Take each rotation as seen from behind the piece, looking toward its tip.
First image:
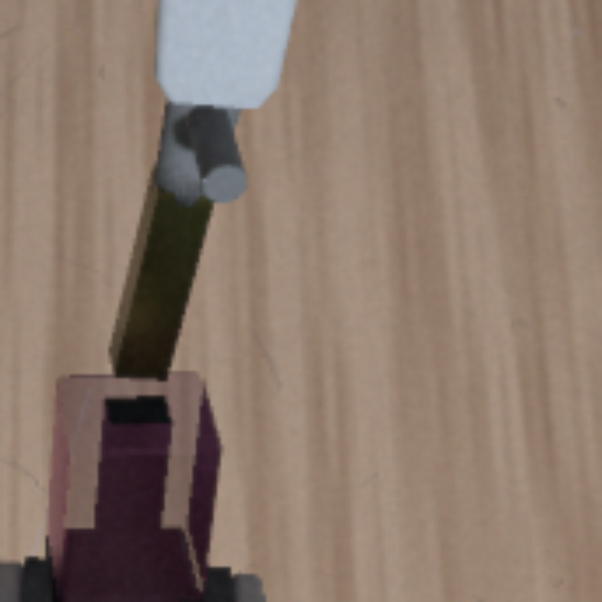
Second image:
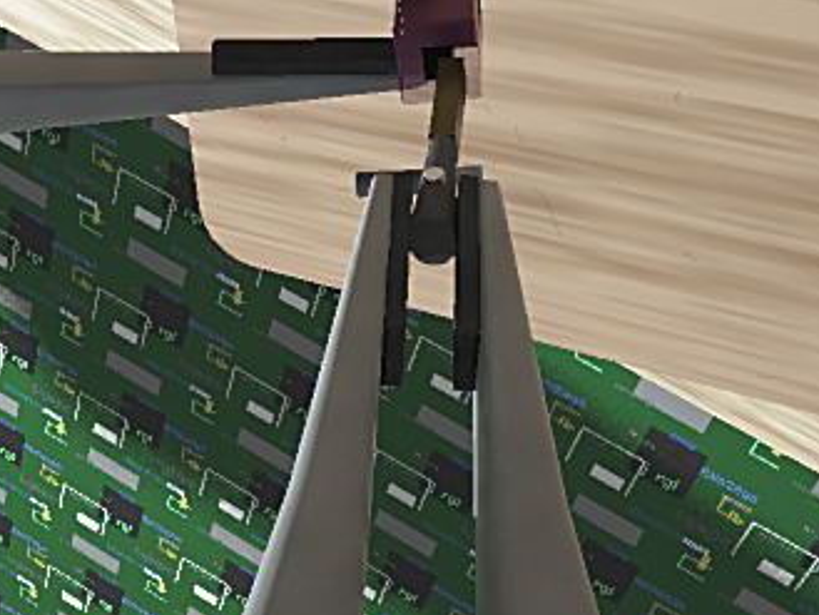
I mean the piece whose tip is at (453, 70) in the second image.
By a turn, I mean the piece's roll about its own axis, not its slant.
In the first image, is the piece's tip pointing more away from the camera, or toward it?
Away

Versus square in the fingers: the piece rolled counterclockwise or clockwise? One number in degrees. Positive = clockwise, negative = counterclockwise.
-10
